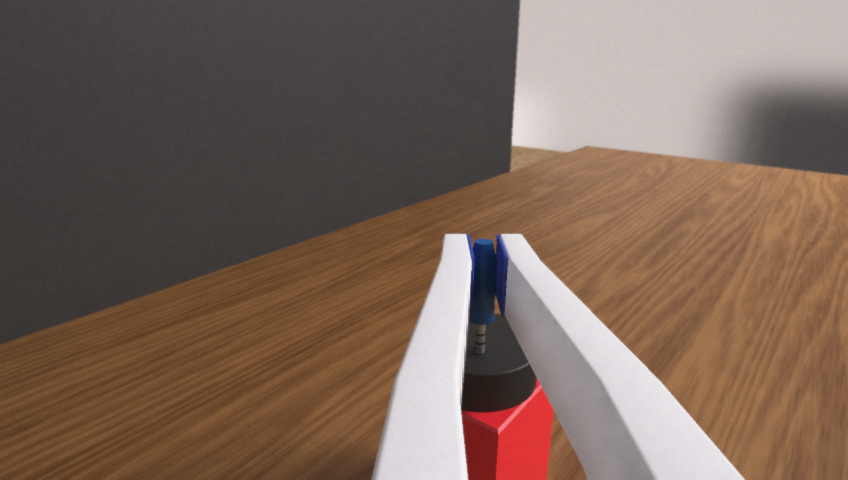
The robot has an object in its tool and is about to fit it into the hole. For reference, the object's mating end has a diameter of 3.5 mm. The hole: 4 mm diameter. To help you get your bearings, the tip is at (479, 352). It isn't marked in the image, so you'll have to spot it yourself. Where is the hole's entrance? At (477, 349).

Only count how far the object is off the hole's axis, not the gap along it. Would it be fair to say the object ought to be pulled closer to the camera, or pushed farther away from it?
pushed

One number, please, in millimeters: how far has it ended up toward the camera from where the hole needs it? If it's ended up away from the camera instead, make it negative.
+3 mm

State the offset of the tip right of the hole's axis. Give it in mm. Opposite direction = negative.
1

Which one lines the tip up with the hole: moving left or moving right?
Left

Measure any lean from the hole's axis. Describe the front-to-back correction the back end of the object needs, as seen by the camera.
Leaning toward the camera
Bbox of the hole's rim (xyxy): [472, 346, 482, 352]
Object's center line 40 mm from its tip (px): (483, 250)

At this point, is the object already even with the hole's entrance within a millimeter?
Yes
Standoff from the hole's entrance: 0 mm
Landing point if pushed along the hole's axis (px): (479, 353)
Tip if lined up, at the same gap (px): (477, 349)
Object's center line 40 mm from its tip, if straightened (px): (483, 252)
